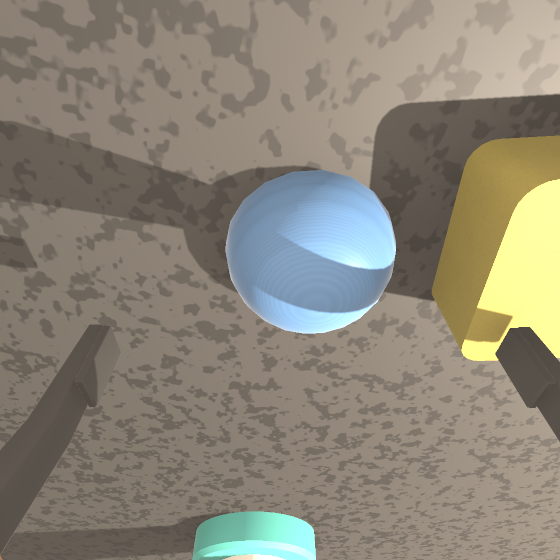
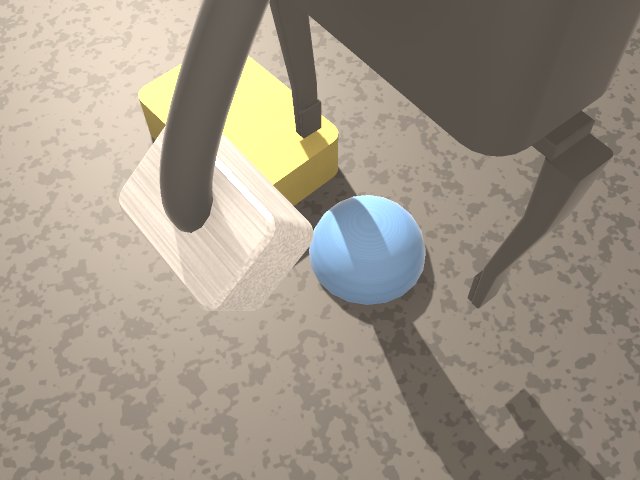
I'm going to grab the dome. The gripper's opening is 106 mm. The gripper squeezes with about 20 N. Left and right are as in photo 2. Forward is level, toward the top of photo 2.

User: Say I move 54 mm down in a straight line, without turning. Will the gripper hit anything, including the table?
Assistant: Yes
